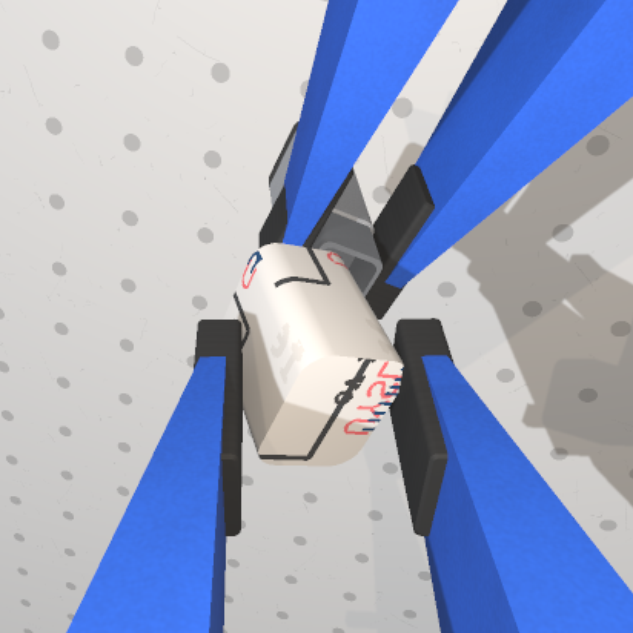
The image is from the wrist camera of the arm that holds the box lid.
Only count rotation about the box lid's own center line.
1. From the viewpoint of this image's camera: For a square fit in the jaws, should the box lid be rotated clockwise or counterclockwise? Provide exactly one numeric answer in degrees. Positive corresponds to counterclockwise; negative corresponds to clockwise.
+21.6
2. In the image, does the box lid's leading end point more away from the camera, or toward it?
Away
